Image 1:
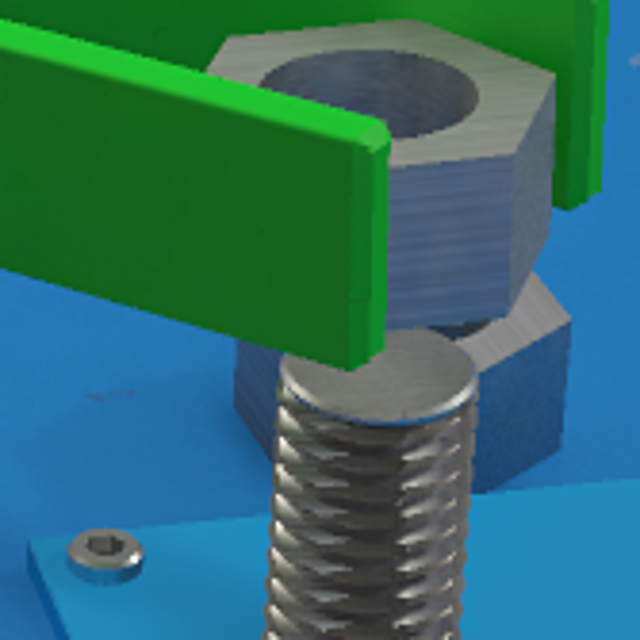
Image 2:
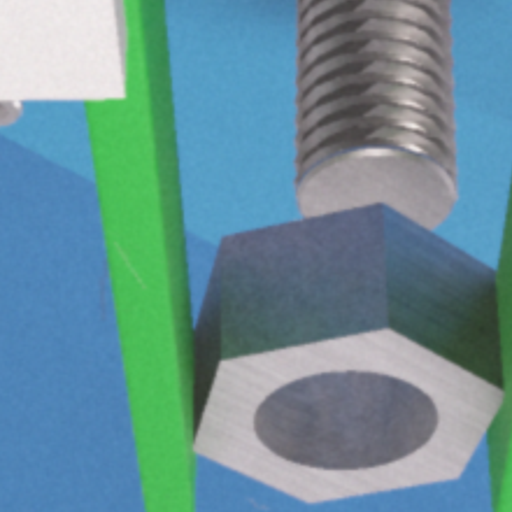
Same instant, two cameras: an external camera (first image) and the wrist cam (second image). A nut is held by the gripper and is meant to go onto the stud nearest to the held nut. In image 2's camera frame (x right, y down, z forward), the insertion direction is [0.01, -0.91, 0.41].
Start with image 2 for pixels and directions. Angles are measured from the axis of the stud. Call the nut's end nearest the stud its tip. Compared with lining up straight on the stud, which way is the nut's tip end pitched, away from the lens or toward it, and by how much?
Away from the lens, 3°
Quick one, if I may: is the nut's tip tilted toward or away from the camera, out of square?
Away
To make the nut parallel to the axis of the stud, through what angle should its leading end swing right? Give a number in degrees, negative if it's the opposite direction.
1
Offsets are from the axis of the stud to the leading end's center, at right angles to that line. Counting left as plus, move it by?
-3.3 mm
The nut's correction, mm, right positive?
3.3 mm
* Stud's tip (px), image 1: (379,365)
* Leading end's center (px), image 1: (364,256)
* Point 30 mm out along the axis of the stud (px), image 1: (402,19)
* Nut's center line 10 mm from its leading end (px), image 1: (366,137)
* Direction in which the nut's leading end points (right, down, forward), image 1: [0.02, 0.89, 0.46]
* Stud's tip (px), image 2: (375,202)
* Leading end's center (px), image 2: (342,299)
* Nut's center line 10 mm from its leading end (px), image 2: (344,389)
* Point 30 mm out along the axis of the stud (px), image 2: (379,479)
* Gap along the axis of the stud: 11.1 mm
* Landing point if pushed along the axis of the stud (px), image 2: (341,201)
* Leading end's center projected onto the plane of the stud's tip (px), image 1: (356,382)
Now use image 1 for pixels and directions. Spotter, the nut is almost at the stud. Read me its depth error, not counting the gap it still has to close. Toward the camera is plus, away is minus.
+2.8 mm
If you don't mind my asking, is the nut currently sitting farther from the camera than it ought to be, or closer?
closer
